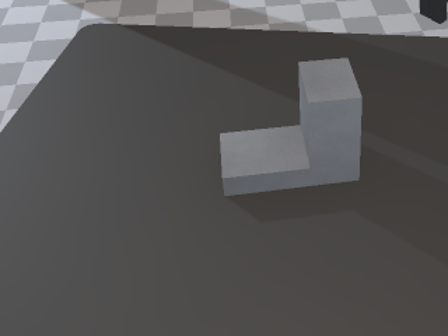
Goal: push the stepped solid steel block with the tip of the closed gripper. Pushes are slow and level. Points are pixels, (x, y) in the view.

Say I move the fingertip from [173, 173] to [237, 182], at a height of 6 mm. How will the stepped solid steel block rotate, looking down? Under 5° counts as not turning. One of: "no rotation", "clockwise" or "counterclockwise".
counterclockwise
